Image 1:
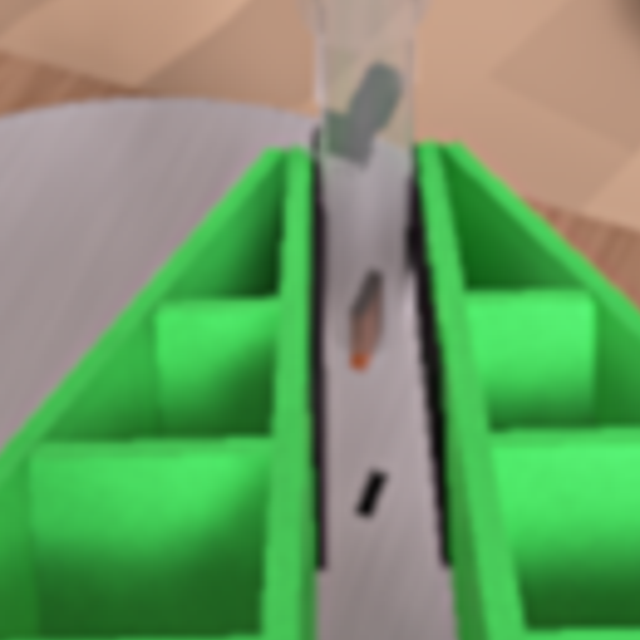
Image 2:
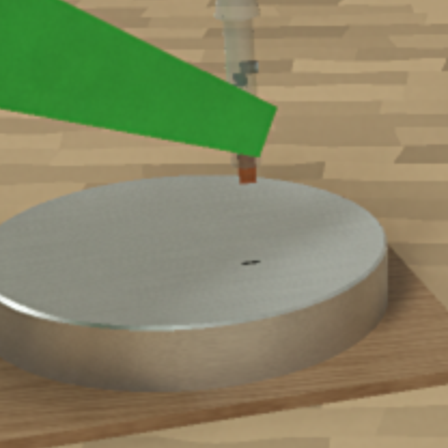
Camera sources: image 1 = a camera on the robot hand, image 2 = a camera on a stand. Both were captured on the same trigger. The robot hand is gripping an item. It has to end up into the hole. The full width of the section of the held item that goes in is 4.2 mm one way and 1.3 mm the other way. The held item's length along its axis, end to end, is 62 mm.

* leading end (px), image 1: (367, 350)
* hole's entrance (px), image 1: (371, 493)
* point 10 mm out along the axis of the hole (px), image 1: (369, 428)
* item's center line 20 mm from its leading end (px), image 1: (366, 198)
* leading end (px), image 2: (247, 182)
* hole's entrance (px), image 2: (251, 262)
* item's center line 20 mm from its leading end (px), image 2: (243, 105)
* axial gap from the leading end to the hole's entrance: 21.0 mm
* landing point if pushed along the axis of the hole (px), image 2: (251, 262)
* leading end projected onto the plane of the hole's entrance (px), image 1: (371, 493)

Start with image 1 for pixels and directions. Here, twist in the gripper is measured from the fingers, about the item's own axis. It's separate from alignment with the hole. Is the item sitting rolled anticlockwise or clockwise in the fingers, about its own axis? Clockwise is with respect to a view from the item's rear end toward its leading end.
clockwise

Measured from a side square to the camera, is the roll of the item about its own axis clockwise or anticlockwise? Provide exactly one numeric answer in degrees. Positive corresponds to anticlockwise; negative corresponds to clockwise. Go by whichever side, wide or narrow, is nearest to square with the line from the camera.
-22

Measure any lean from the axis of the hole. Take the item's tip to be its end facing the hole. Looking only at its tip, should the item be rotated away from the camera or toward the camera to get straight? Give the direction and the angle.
Toward the camera, 2°

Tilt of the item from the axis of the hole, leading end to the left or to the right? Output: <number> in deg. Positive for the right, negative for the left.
-1

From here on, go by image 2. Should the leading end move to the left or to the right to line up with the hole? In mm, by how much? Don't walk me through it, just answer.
0.0 mm

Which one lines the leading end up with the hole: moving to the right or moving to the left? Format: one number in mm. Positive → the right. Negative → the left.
0.0
